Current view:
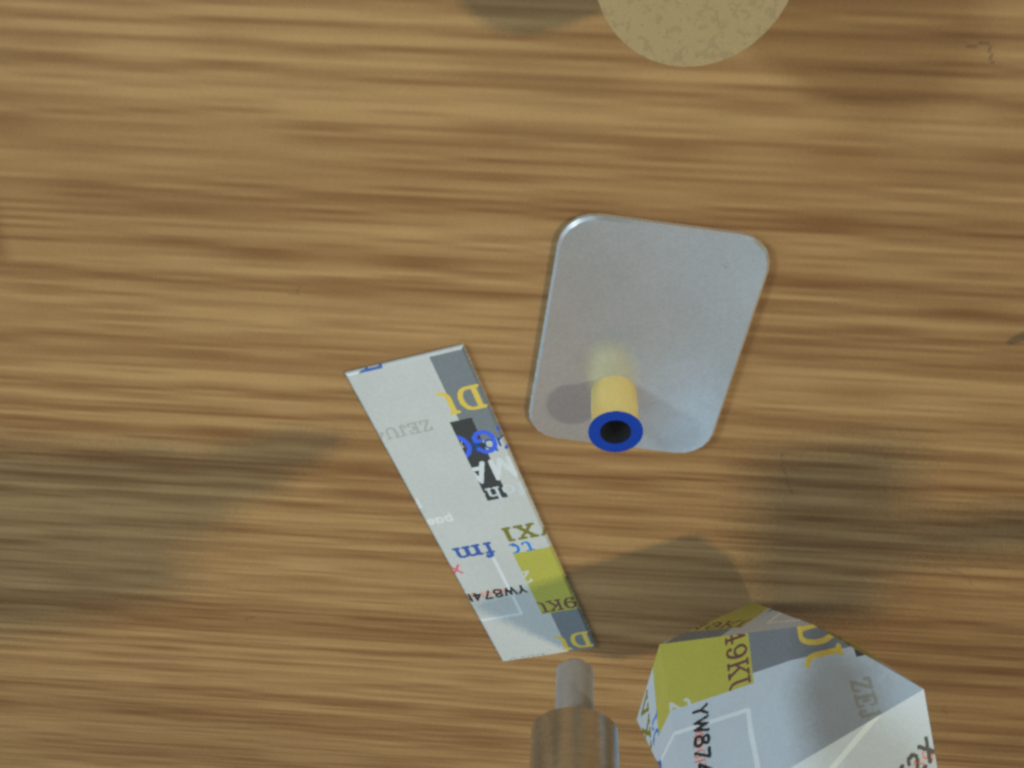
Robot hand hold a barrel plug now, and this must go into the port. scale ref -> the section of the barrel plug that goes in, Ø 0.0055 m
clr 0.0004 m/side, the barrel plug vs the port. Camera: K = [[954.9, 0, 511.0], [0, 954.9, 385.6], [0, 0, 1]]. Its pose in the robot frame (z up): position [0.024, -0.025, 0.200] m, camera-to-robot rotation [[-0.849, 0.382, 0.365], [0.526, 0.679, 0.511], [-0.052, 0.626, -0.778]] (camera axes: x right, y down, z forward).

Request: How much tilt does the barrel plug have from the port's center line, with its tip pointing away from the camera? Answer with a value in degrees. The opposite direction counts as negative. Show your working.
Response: Tip at (574, 666)
10 mm back along its center line: (574, 725)
If it were straight, that would be at (574, 726)
The difference has a component of 0.5 px toward the camera
At about 3.93 px/mm, that's 0.5 / 3.93 = 0.1 mm
Its rear end leans asin(0.1 / 10) = 1° that way, so its tip points away from the camera
=> 1
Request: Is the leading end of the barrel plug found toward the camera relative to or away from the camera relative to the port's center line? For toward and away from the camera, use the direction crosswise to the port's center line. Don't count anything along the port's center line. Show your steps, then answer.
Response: Tip at (574, 666), port at (615, 431)
Gap along the axis ≈ 56.5 mm
Pushed straight in, it lands at (575, 420)
Its miss has a component of 12.7 px toward the camera
Scale that way ≈ 3.82 px/mm
Offset = 12.7 / 3.82 = 3.3 mm
=> Toward
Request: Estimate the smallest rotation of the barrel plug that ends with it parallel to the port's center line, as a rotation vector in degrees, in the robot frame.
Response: [-1, 0, 0]
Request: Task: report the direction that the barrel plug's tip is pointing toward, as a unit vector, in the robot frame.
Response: [0.00, 0.01, -1.00]
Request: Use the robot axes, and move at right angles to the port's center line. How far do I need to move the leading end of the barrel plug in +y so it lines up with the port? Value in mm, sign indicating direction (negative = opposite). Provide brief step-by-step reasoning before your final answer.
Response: Move right ≈ 7.9 mm, along [-0.89, 0.46, 0.00]
Move away from the camera ≈ 3.3 mm, along [0.46, 0.89, 0.00]
y: 7.9 × 0.46 + 3.3 × 0.89 = 6.6 mm
=> 6.6
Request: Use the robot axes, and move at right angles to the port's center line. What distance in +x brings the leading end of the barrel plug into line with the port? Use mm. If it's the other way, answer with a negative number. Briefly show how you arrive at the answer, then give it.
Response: Move right ≈ 7.9 mm, along [-0.89, 0.46, 0.00]
Move away from the camera ≈ 3.3 mm, along [0.46, 0.89, 0.00]
x: 7.9 × -0.89 + 3.3 × 0.46 = -5.5 mm
=> -5.5
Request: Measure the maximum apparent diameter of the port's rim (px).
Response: 32 px
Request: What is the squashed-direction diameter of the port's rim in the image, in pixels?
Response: 23 px
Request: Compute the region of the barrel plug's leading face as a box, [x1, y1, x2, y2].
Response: [562, 658, 587, 673]
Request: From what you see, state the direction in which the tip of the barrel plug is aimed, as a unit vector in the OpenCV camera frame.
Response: [0.06, -0.62, 0.78]
